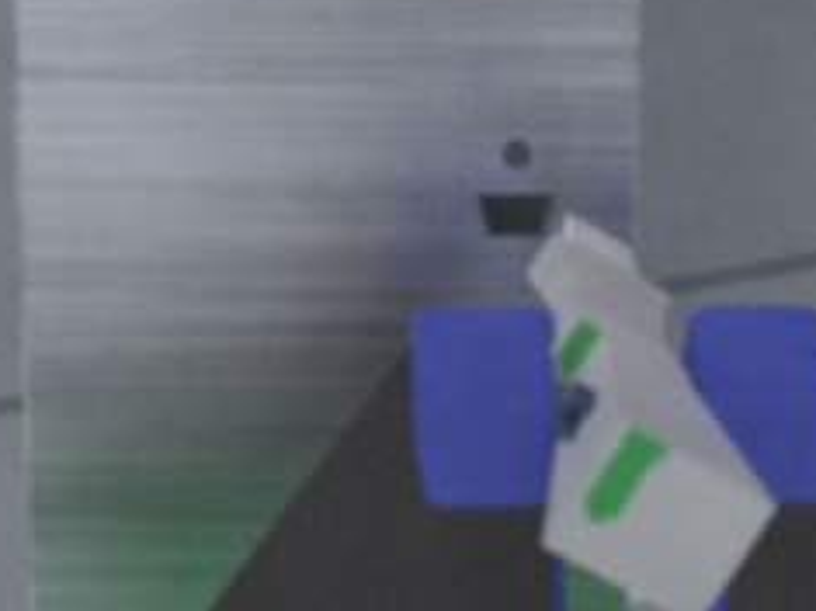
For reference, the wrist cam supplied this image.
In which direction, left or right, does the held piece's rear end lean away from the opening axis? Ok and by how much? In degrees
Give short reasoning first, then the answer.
Leading end at x=588, y=244
30 mm back along its center line: x=629, y=407
If it were straight, that would be at x=621, y=353
The difference has a component of 8.4 px right
At about 19.27 px/mm, that's 8.4 / 19.27 = 0.4 mm
Its rear end leans asin(0.4 / 30) = 1° that way, so its leading end points left
So: 1° right

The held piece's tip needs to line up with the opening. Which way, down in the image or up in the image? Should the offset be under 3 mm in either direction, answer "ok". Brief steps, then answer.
Leading end at x=588, y=244, opening at x=516, y=215
Gap along the axis ≈ 11.9 mm
Pushed straight in, it lands at x=578, y=211
Its miss has a component of 2.6 px up in the image
Scale that way ≈ 14.54 px/mm
Offset = 2.6 / 14.54 = 0.2 mm
So: ok

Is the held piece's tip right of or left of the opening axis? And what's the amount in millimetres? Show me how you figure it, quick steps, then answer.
Leading end at x=588, y=244, opening at x=516, y=215
Gap along the axis ≈ 11.9 mm
Pushed straight in, it lands at x=578, y=211
Its miss has a component of 62.4 px right
Scale that way ≈ 14.78 px/mm
Offset = 62.4 / 14.78 = 4.2 mm
So: 4.2 mm right

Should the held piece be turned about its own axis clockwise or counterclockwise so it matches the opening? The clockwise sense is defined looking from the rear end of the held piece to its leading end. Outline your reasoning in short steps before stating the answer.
Across its leading end, its midline runs from x=579, y=259 to x=597, y=229
Matched to the opening, that would run from x=588, y=261 to x=588, y=227
So it's rolled about 30° clockwise
So: counterclockwise

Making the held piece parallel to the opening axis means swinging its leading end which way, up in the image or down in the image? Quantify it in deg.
6° down

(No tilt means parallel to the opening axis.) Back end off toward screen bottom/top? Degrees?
Toward screen bottom, 6°

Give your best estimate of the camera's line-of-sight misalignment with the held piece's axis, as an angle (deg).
17

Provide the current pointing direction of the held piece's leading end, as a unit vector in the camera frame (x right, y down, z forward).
[-0.10, -0.28, 0.95]
